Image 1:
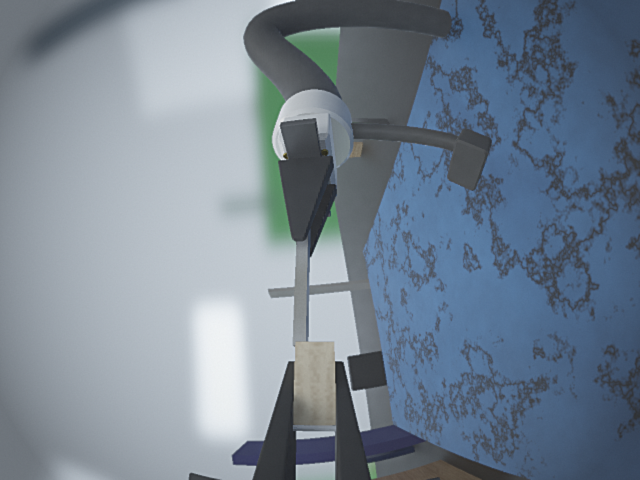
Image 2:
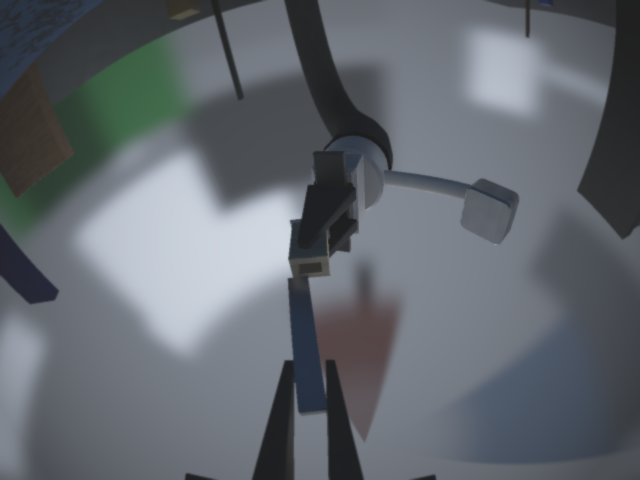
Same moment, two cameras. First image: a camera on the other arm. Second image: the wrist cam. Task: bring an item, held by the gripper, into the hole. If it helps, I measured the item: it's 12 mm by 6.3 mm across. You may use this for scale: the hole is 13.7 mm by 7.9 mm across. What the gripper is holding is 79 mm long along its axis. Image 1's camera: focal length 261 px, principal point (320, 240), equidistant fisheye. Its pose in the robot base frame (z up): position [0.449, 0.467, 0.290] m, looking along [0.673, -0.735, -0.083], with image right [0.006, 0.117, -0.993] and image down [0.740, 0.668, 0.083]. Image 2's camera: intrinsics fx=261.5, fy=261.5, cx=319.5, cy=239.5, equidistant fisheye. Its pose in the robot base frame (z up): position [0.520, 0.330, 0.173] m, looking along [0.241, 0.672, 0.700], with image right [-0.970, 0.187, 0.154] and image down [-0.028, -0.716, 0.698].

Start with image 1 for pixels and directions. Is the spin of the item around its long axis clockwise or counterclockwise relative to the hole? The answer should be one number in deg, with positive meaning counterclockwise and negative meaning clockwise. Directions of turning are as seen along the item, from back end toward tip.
-2.6
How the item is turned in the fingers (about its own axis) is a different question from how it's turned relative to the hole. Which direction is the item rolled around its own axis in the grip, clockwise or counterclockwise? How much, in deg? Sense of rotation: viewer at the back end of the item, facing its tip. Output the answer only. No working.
Counterclockwise, 3.6°
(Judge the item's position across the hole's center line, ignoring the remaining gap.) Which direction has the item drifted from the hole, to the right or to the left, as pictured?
It has drifted to the left.
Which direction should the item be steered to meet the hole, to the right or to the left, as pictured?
It should be steered to the right.
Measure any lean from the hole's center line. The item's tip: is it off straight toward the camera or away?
Away, by 6.3°.
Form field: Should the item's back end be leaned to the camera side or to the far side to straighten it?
The back end should be leaned 6.3° to the far side.
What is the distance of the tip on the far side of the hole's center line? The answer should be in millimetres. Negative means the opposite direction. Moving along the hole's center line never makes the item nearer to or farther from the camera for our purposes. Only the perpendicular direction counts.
8.4
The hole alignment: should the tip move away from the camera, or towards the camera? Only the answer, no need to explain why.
Towards
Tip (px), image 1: (300, 347)
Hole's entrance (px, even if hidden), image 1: (315, 346)
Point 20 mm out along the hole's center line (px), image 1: (316, 306)
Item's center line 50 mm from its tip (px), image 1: (303, 255)
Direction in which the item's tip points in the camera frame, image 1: [0.00, 0.88, -0.47]
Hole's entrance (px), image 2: (309, 268)
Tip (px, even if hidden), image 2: (298, 279)
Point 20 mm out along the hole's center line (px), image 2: (309, 295)
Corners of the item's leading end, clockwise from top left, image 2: (288, 277), (306, 275), (307, 281), (290, 283)
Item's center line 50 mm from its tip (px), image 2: (306, 355)
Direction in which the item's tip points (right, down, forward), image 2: [-0.13, -0.60, 0.79]
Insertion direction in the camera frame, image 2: [-0.02, -0.62, 0.79]
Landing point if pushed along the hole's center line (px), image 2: (298, 278)
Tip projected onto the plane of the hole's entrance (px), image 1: (300, 349)
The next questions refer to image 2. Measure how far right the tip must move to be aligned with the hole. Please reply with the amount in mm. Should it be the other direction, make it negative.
6.4
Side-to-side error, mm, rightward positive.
-6.4 mm
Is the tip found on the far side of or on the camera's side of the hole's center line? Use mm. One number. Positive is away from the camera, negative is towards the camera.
8.9
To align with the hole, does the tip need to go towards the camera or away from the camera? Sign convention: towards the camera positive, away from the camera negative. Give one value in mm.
8.9
